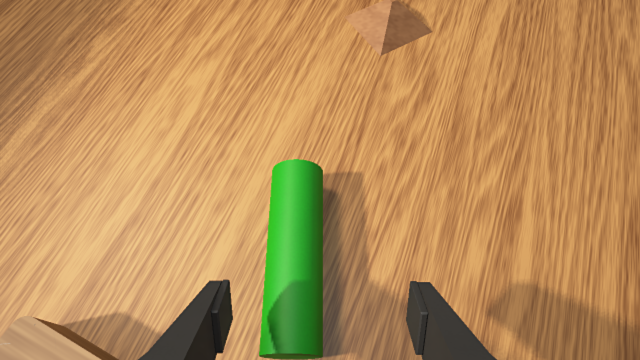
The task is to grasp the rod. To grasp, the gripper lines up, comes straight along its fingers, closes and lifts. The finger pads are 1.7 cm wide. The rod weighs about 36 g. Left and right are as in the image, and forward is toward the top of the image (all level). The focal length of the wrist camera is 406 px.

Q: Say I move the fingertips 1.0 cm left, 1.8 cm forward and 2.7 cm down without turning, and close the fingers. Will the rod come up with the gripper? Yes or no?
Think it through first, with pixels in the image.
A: Open fingertips: [225, 269] and [368, 270]
Their height above the table: 1.3 cm
Way in: clear.
The fingers overlap it by 2.8 cm from their tips.
Width at the pads: 2.4 cm
Once gripped, the pads press on it head-on.
Weight: about 36 g
Center of mass: [294, 254]
The pads can hold that.
Answer: Yes
